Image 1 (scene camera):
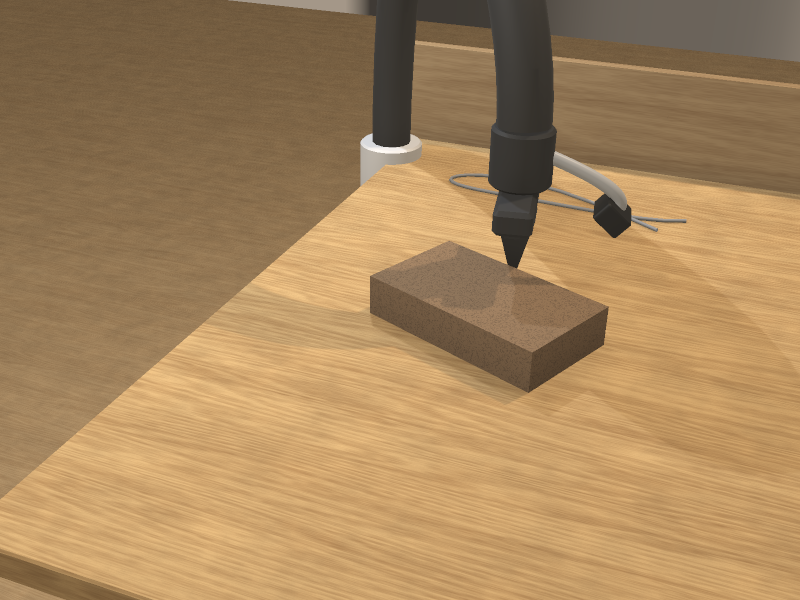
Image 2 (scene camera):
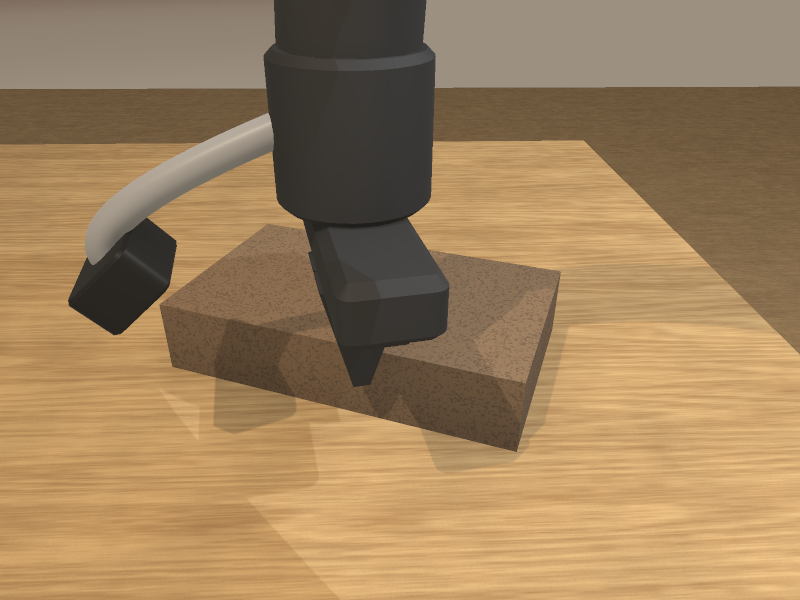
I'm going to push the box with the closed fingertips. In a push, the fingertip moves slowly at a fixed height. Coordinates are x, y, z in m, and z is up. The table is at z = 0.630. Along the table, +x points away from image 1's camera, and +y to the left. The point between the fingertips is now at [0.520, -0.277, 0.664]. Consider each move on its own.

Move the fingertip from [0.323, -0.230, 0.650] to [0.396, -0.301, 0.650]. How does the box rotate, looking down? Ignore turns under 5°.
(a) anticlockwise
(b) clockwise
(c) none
a

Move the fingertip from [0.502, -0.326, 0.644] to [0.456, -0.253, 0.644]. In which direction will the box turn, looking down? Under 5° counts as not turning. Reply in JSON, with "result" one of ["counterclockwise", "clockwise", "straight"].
{"result": "straight"}

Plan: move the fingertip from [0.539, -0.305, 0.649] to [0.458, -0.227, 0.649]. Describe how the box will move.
It slides, and turns counterclockwise by about 20° (seen from above).

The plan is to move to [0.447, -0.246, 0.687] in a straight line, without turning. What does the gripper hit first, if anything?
The box

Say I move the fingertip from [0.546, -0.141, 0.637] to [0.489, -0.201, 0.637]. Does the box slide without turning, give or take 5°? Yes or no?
Yes

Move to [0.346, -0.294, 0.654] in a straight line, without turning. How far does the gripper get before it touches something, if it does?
About 0.007 m

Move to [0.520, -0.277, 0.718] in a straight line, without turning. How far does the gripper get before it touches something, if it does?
All the way

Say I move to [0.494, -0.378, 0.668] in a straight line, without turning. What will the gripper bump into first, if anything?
Nothing

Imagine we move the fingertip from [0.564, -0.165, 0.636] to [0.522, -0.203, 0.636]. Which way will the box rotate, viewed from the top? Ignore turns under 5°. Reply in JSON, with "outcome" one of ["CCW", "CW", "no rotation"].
{"outcome": "no rotation"}

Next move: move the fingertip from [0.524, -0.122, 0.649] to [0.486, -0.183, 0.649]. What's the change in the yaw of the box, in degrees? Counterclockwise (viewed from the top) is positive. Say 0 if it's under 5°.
0
